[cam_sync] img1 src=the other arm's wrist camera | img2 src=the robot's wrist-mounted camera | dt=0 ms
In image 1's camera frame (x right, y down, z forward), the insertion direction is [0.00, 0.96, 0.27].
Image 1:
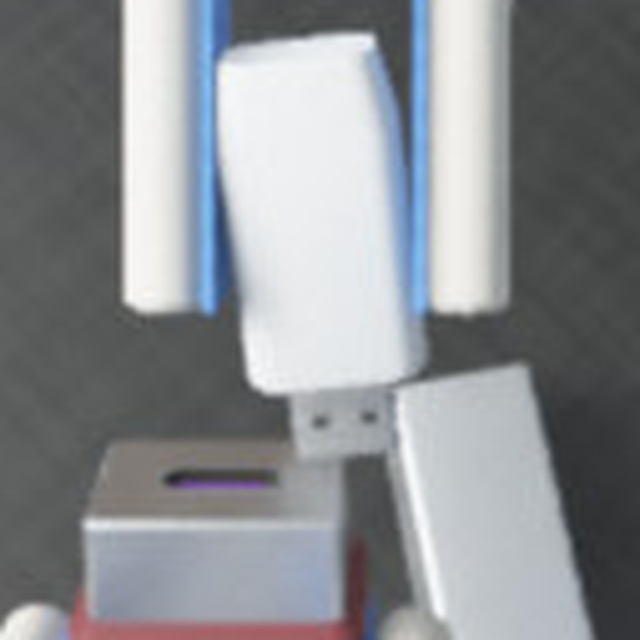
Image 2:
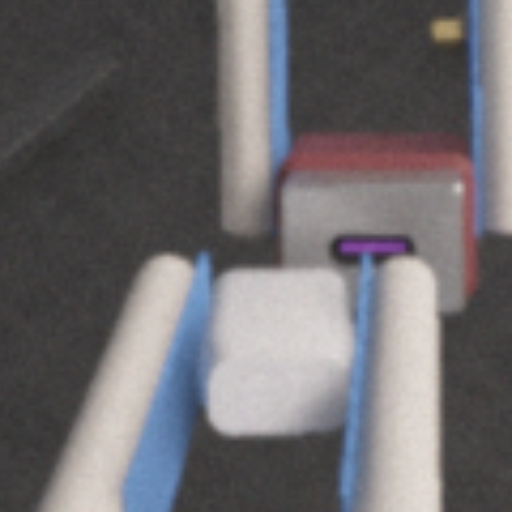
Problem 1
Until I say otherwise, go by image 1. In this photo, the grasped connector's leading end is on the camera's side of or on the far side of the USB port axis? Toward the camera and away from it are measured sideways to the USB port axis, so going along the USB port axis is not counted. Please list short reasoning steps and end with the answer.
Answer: Image 1: tip at (350, 450), USB port at (221, 479)
Image 2: tip at (278, 286), USB port at (372, 249)
Let g be the gap along the axis, d the offset away from image 1's camera, and s the offset to the right in image 1
s ≈ 10.0 mm
In image 1 it looks 1.6 mm out along the axis: 0.88 g + 0.47 d - 0.02 s = 1.6
In image 2 it looks 5.2 mm out along the axis: 0.25 g + 0.94 d + 0.24 s = 5.2
Solving: g = 0.5 mm, d = 2.8 mm
Answer: Far side
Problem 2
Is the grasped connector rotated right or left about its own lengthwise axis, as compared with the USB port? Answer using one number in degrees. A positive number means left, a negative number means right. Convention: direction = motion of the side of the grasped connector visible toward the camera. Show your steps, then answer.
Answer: Across its tip, its midline runs from (298, 455) to (402, 445)
Matched to the USB port, that would run from (298, 455) to (402, 444)
So it's rolled about 1° left
Answer: 1
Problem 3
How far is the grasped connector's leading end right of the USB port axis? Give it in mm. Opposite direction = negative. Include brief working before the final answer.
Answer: Tip at (350, 450), USB port at (221, 479)
Gap along the axis ≈ 0.6 mm
Pushed straight in, it lands at (350, 456)
Its miss has a component of 129.6 px right
Scale that way ≈ 13.03 px/mm
Offset = 129.6 / 13.03 = 9.9 mm
Answer: 9.9
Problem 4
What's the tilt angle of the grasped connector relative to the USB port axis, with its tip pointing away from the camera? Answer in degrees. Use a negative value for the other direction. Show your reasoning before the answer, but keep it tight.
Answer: If it were straight, the grasped connector would be seen about 63° from end-on
It's seen about 62° from end-on
Its rear end leans 63 - 62 = 1° towards the camera, so its tip points away from the camera
Answer: 1
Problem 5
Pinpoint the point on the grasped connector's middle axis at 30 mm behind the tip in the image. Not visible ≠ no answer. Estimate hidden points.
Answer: (301, 80)
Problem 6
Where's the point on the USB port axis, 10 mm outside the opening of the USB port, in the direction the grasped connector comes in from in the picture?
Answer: (217, 357)
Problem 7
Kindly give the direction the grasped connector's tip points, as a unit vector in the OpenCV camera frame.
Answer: [0.11, 0.95, 0.28]
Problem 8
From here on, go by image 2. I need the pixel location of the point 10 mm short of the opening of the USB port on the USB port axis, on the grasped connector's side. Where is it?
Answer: (368, 276)
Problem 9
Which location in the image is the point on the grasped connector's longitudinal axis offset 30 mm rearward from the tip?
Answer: (279, 385)
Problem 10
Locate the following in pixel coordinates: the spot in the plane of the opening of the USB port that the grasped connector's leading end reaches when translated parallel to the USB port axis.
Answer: (279, 285)
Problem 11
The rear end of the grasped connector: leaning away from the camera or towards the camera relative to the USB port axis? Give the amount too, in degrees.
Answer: Towards, 2 deg
